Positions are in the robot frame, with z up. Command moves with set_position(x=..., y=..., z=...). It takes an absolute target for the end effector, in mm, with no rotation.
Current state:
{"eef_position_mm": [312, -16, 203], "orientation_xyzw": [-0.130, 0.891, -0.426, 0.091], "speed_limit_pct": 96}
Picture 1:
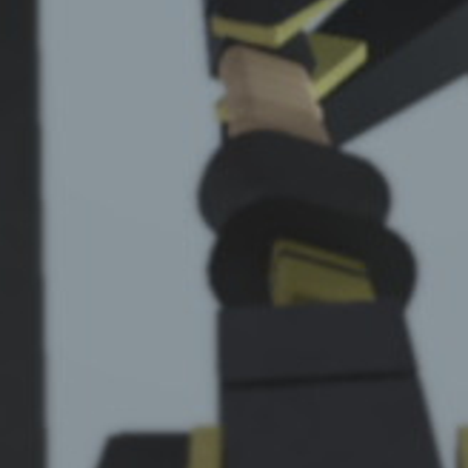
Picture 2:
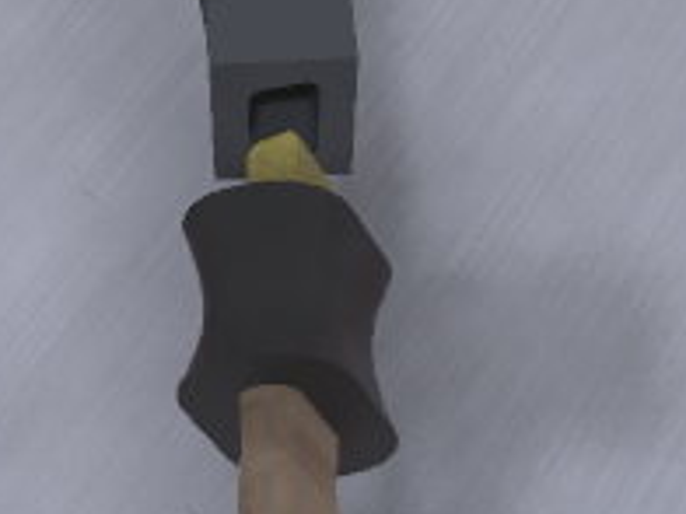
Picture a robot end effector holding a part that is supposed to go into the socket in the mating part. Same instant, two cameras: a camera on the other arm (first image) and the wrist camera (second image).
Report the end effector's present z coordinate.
203
